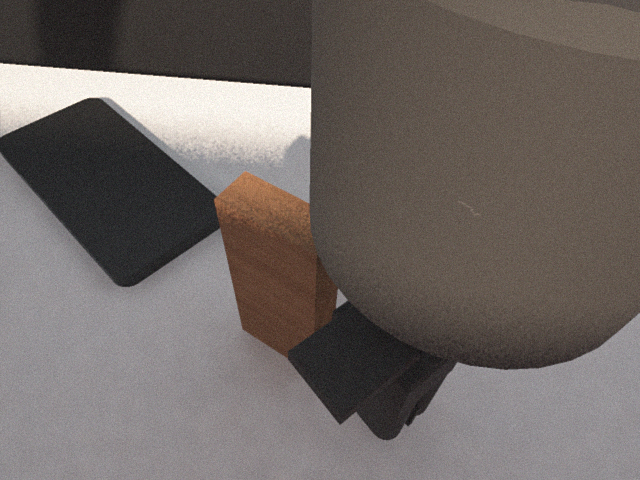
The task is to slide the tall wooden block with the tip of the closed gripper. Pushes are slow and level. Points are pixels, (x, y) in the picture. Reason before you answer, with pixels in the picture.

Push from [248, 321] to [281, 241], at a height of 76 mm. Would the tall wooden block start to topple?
Center of mass: [283, 286]
The push is 76 mm up, and the edge of the base is 9 mm past the center of mass.
Tipping takes table friction over about 0.1, and most tables have more.
Answer: Yes.
